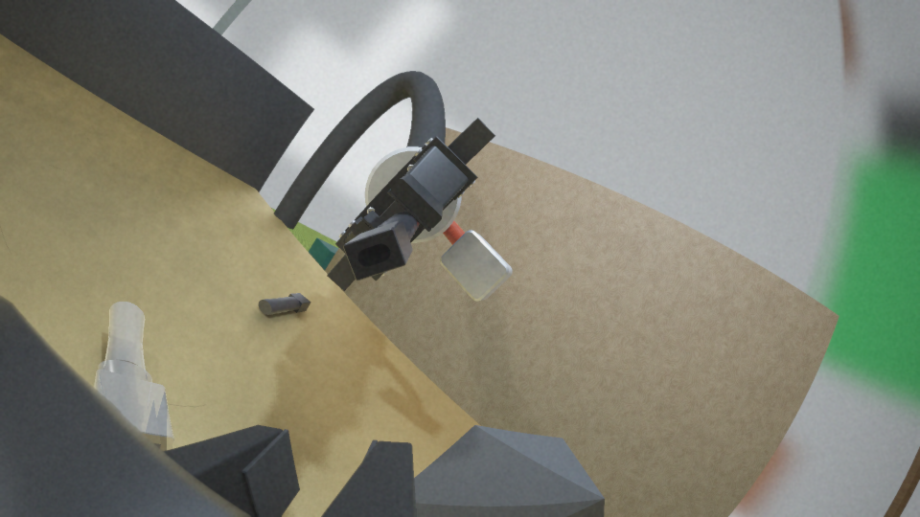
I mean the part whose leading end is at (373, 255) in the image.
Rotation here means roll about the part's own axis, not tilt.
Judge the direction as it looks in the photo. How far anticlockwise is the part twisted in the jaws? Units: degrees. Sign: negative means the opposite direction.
-27
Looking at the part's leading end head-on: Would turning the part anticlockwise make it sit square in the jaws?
Yes
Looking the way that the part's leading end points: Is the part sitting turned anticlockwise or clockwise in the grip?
Anticlockwise
